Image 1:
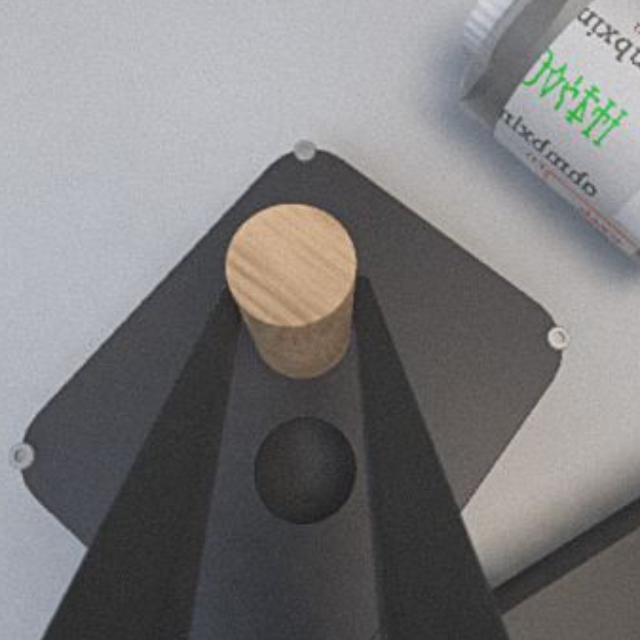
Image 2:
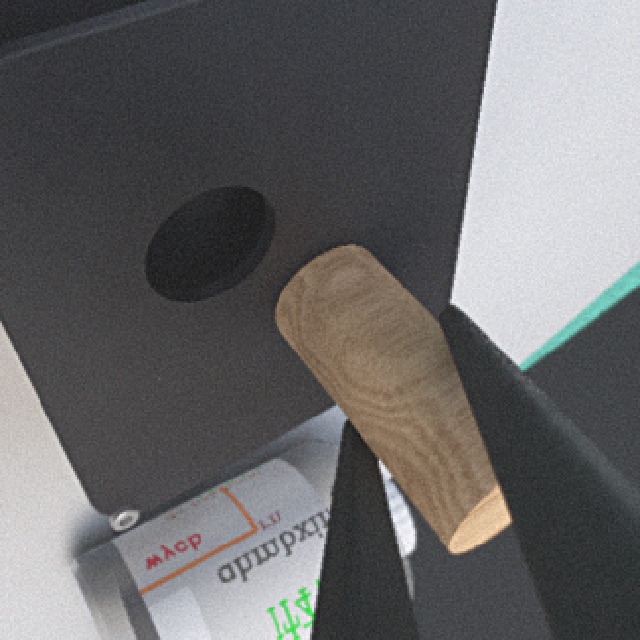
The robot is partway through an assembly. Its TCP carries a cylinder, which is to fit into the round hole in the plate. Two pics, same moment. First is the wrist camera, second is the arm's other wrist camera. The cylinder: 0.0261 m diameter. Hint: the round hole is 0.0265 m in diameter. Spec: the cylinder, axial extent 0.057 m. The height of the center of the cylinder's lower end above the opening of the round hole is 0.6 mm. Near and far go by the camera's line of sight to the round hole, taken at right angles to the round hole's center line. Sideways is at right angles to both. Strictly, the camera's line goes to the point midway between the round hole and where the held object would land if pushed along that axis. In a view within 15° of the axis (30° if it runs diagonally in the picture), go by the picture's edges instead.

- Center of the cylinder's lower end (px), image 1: [302, 330]
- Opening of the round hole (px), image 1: [305, 469]
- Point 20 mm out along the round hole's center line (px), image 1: [301, 466]
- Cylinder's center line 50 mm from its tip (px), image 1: [293, 273]
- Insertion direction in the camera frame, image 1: [-0.03, 0.34, 0.94]
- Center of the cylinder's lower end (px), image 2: [325, 292]
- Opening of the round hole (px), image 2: [213, 246]
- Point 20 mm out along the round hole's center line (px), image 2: [267, 317]
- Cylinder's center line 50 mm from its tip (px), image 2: [481, 471]
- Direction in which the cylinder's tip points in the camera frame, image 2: [-0.54, -0.59, 0.60]
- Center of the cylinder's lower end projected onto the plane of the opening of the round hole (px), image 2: [324, 290]
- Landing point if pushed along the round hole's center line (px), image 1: [302, 331]

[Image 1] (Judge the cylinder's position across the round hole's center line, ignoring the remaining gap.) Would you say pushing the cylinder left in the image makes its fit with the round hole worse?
Yes

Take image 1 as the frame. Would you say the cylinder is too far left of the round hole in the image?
Yes

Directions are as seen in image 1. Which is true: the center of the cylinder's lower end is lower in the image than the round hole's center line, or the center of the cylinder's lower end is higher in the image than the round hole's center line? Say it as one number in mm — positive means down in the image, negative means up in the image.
-36.2

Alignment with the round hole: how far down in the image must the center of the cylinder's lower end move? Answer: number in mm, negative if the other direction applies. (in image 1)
36.2

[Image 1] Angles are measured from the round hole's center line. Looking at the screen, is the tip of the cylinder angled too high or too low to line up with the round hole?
Too low

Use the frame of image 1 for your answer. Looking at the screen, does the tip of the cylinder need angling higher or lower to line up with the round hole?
Higher
